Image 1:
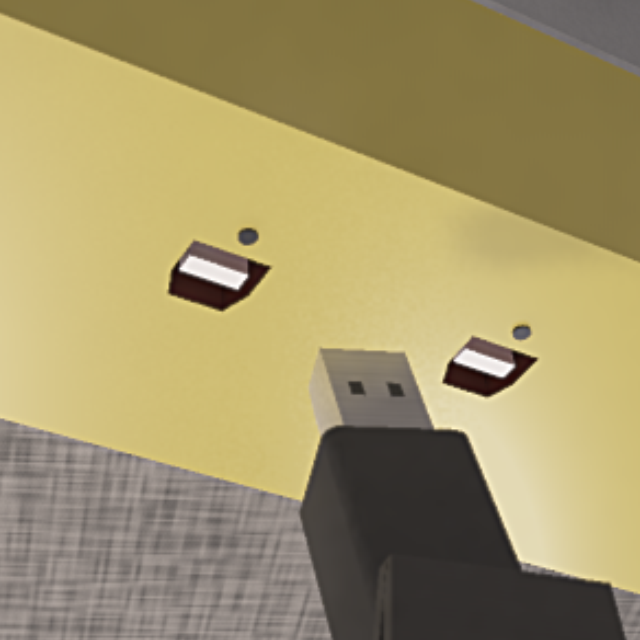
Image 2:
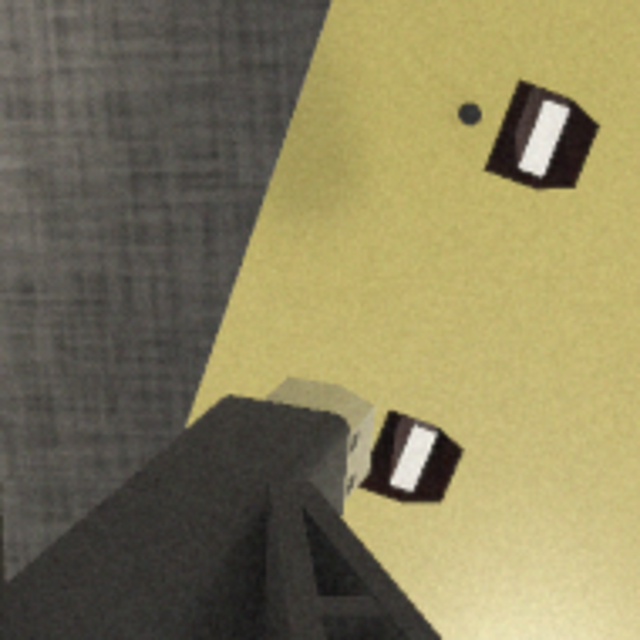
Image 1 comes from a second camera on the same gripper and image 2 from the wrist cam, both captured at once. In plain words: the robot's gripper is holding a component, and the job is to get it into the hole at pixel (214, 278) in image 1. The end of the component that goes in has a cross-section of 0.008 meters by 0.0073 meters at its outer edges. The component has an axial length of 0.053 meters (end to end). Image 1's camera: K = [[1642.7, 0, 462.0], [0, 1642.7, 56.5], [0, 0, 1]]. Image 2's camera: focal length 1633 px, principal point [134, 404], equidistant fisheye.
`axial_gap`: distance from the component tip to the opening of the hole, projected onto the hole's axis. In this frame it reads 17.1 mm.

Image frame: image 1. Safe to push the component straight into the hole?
No. Tilt the component's rear end 8° left and 11° to the far side, pivoting on its leading end. Turn it 16° clockwise, as seen from its rear end. Move the component 12.3 mm left and 3.7 mm to the far side. Then guide it straight in.
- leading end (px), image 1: [352, 381]
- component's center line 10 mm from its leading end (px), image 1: [377, 455]
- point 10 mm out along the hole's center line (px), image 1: [215, 357]
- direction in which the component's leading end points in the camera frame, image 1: [-0.27, -0.46, 0.85]
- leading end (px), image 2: [329, 430]
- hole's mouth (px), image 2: [412, 462]
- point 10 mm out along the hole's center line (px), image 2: [408, 514]
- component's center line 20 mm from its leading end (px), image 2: [243, 524]
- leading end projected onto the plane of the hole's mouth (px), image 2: [344, 348]
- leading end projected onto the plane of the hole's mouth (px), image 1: [338, 243]
